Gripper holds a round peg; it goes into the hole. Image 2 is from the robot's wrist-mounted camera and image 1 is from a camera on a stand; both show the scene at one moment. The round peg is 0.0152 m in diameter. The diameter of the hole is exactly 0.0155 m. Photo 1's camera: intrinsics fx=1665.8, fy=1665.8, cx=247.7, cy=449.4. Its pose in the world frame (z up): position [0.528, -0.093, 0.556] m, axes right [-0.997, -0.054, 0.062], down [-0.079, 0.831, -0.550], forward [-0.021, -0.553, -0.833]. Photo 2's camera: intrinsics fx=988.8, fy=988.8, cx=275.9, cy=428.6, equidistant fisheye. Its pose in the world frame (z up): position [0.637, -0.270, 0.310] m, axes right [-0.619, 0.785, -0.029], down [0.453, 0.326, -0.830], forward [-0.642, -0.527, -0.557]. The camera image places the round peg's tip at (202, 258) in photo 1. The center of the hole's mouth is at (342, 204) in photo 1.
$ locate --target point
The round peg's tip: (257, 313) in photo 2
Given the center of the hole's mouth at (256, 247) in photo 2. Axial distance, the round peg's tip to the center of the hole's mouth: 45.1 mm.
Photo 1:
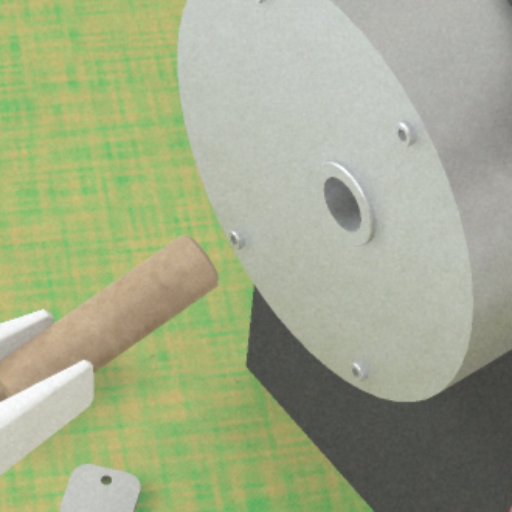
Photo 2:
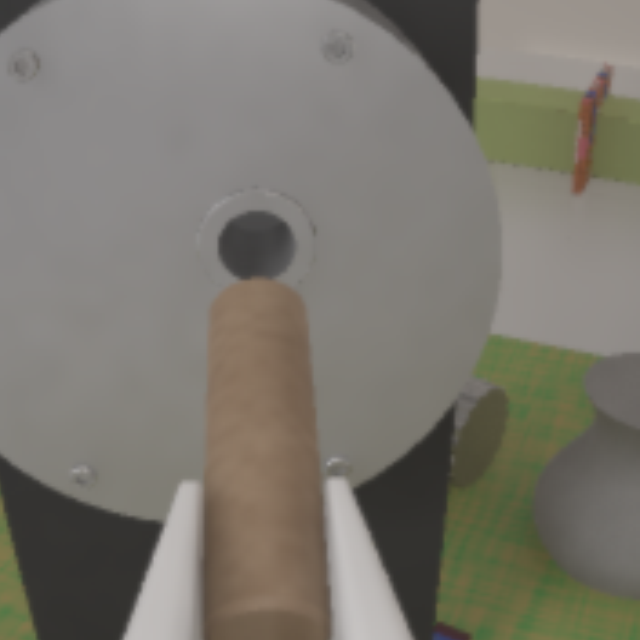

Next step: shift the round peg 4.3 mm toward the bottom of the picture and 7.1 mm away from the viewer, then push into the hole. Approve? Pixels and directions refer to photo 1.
Not yet. Swing the round peg's back end 7° toward the top of the picture and 10° toward the viewer, pivoting on its tip. Then make that move, and push it straight in.
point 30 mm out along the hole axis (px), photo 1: (249, 254)
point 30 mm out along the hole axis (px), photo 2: (257, 316)
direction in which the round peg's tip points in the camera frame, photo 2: [-0.03, -0.72, 0.69]
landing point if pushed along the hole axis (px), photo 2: (256, 208)
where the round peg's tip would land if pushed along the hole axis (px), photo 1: (346, 183)
